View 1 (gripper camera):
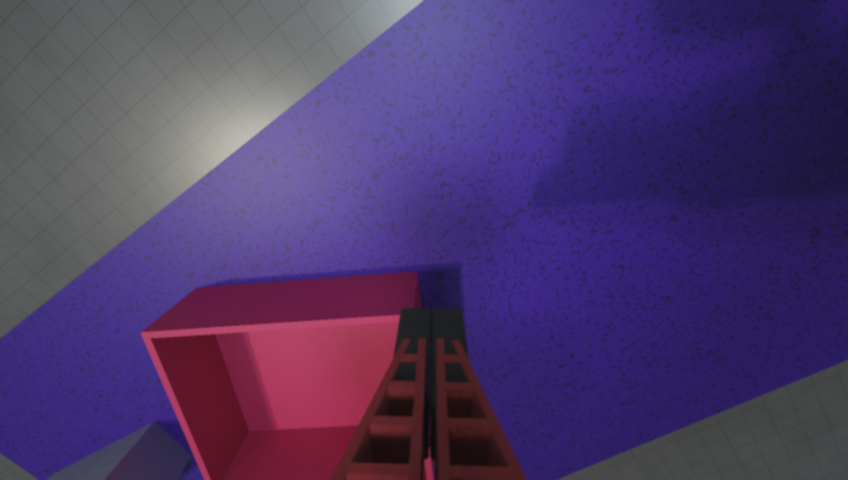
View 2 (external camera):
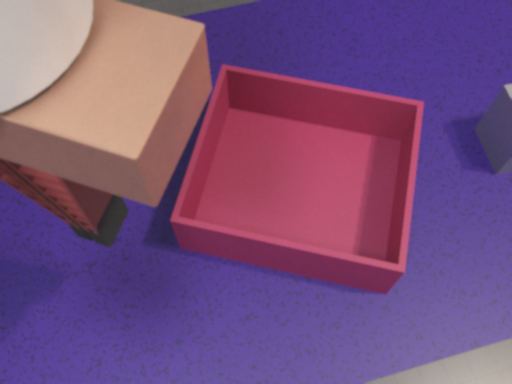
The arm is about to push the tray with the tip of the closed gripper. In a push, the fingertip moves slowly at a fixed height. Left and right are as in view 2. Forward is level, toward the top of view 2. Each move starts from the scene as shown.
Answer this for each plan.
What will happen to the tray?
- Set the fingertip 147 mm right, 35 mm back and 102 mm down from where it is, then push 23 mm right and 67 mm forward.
It slides, and turns counterclockwise by about 20° (seen from above).
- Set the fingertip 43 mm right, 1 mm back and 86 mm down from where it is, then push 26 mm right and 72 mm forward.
It slides, and turns clockwise by about 20° (seen from above).
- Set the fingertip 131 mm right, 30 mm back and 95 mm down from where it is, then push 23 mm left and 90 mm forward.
It slides along with almost no turn.
